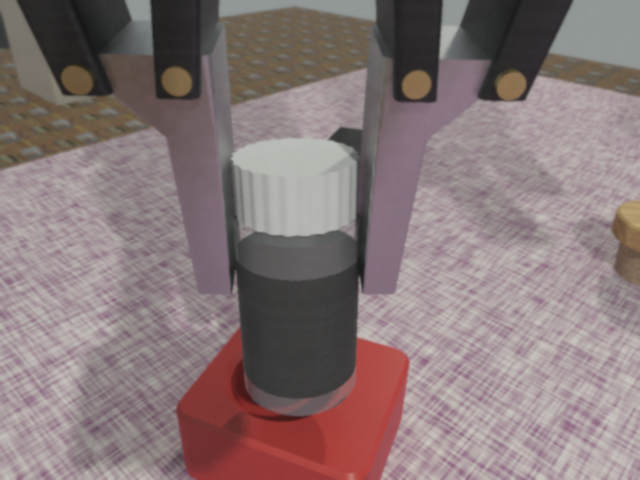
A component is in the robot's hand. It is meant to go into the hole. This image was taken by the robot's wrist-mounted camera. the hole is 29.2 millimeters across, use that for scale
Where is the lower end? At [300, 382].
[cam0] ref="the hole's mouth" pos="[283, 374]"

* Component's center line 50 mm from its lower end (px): [296, 194]
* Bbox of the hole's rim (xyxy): [230, 338, 336, 416]
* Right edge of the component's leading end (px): [346, 380]
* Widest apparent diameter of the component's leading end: 93 px
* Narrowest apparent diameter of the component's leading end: 62 px
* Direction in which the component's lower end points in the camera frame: [0.00, 0.90, 0.44]
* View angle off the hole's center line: 45 degrees
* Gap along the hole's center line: 9.5 mm
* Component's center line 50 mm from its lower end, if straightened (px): [301, 204]
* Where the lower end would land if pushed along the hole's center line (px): [300, 408]

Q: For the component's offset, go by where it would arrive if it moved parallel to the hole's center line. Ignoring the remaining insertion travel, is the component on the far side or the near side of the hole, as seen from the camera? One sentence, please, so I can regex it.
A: It is on the near side.

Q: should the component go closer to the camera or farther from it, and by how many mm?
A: farther from the camera, 12.0 mm

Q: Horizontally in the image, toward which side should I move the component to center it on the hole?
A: The left.

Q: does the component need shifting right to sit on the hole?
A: no

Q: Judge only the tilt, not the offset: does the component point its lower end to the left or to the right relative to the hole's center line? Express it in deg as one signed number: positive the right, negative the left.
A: +1

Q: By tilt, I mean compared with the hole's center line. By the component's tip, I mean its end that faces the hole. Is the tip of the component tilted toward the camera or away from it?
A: toward

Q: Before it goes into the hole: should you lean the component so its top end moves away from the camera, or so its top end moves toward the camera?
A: toward
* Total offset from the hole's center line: 12.8 mm
